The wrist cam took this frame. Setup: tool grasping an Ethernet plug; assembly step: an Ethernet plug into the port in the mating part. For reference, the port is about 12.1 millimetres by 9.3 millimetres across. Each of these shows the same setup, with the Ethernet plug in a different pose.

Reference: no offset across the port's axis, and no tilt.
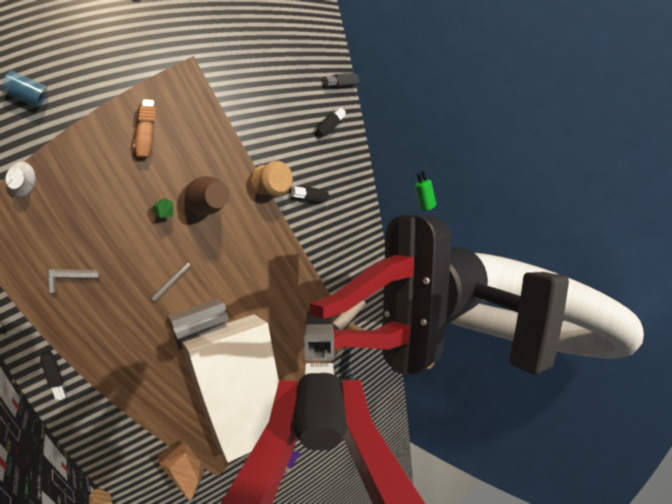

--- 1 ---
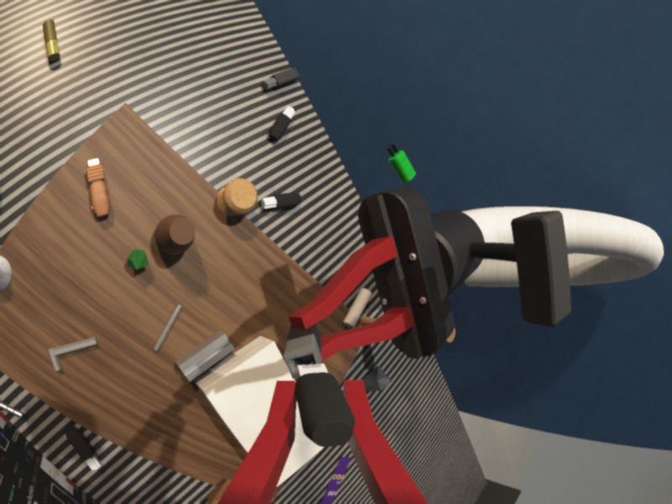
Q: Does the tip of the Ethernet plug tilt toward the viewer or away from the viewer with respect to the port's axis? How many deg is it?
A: 3° away
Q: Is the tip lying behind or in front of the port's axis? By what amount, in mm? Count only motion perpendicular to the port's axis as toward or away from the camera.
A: 2 mm in front
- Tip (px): (311, 371)
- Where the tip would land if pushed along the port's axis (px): (311, 360)
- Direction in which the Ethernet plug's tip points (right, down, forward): [-0.19, -0.07, 0.98]

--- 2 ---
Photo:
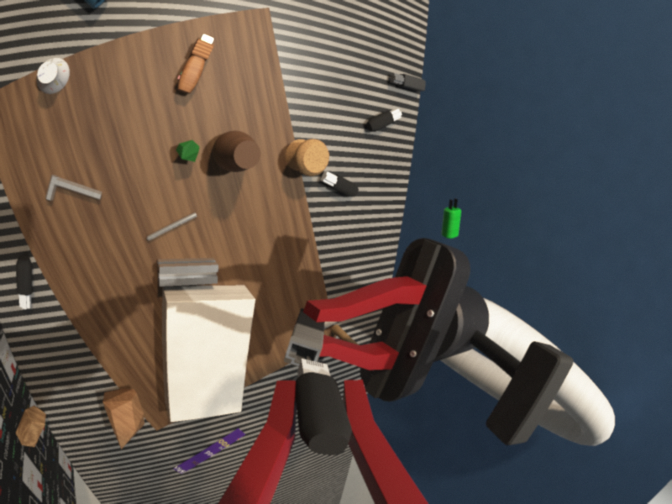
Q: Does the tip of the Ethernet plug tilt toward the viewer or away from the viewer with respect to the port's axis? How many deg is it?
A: 1° toward
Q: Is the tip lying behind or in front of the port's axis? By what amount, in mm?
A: 1 mm behind
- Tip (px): (312, 367)
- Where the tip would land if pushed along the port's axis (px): (313, 358)
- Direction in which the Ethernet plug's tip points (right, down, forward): [-0.16, -0.18, 0.97]

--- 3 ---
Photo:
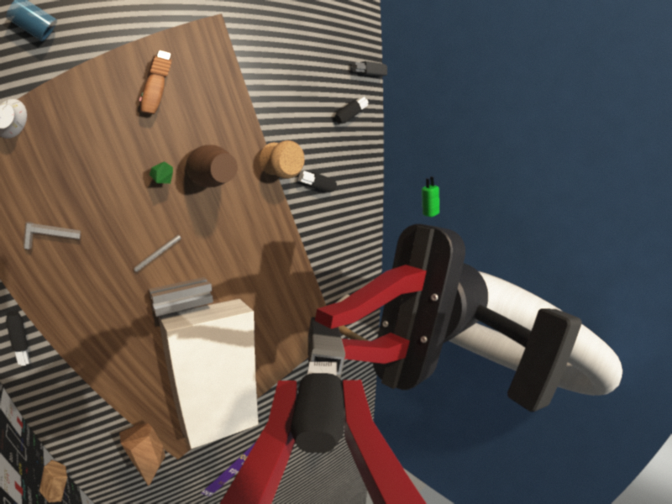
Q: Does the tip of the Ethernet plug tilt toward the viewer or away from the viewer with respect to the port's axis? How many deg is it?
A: 1° away
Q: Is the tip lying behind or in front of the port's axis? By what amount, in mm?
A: 1 mm in front
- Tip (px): (323, 368)
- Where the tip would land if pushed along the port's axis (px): (322, 362)
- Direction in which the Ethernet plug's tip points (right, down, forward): [0.02, -0.15, 0.99]

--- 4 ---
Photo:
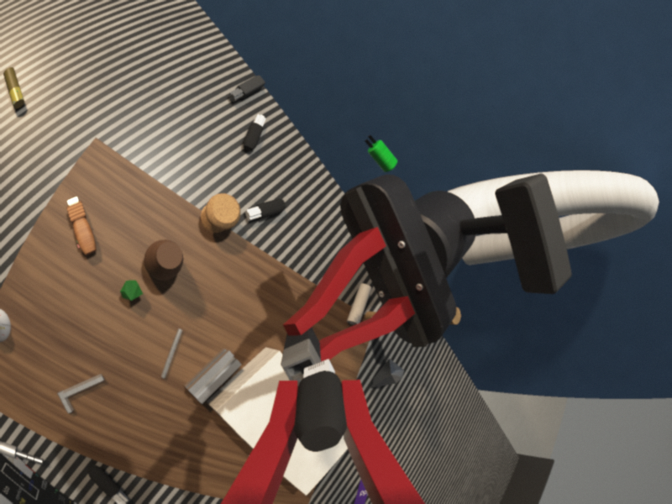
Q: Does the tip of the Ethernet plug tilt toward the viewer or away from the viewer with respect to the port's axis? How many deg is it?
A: 1° toward
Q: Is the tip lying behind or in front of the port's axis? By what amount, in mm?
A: 4 mm in front
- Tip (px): (319, 369)
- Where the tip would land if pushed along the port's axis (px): (319, 363)
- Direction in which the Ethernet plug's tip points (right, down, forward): [-0.05, -0.11, 0.99]

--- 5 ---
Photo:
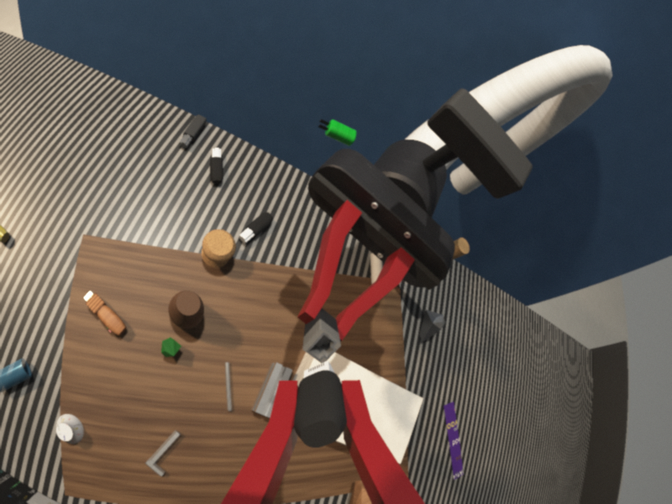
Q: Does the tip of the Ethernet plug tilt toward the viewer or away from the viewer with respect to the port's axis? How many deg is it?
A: 4° away
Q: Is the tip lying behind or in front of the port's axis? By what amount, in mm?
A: 0 mm
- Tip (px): (319, 371)
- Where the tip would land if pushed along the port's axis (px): (319, 347)
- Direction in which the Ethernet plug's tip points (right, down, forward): [-0.05, -0.05, 1.00]

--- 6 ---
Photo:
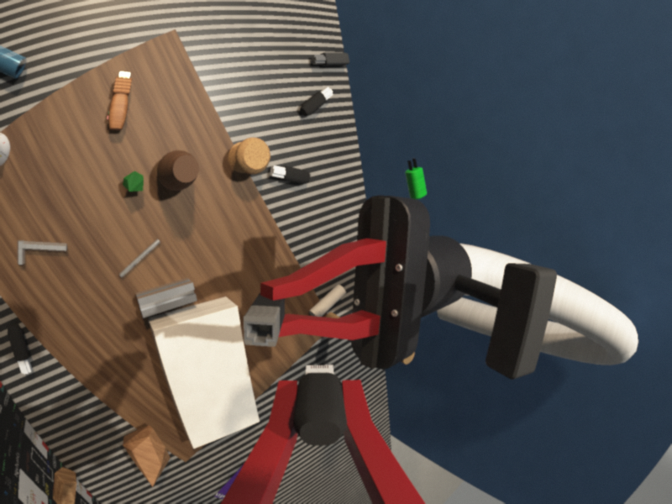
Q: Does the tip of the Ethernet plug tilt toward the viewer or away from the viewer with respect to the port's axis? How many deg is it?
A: 5° away
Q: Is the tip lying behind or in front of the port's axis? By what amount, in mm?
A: 9 mm behind
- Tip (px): (319, 371)
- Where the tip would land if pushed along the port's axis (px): (319, 361)
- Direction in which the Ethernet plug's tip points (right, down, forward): [-0.04, -0.05, 1.00]

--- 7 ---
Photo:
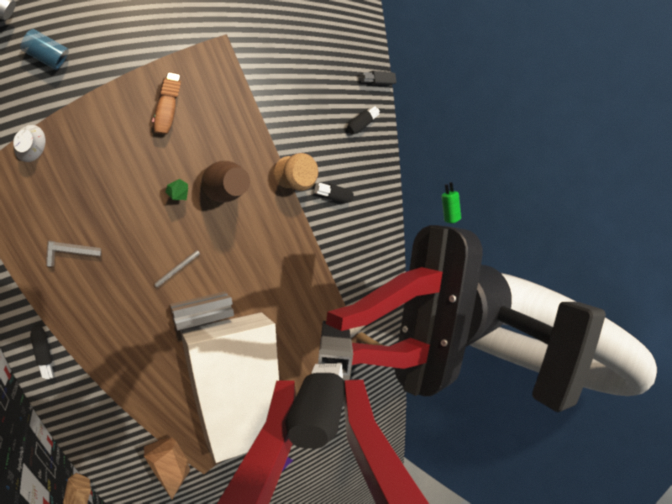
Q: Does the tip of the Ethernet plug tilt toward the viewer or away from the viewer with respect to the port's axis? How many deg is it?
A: 1° away
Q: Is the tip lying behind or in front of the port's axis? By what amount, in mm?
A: 1 mm behind
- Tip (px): (329, 370)
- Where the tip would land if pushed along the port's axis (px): (329, 367)
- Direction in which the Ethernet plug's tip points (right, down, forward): [0.11, -0.10, 0.99]
